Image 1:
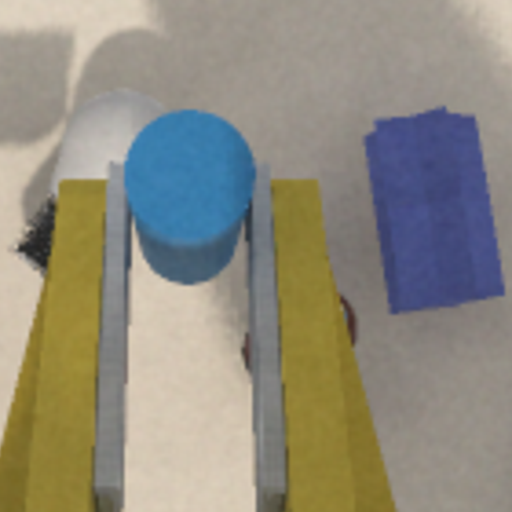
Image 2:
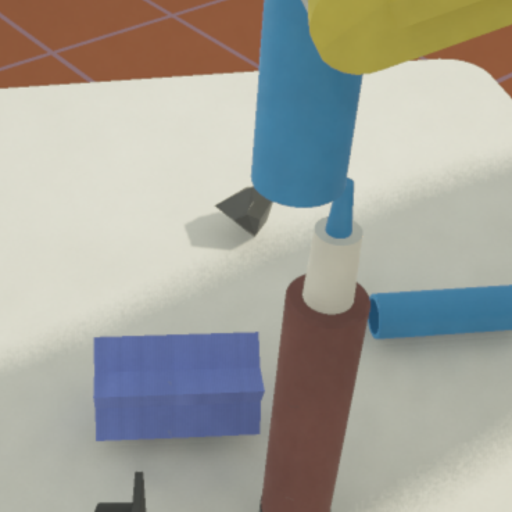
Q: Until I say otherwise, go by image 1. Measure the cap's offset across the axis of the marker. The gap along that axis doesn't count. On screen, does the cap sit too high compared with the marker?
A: Yes
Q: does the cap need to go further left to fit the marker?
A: no
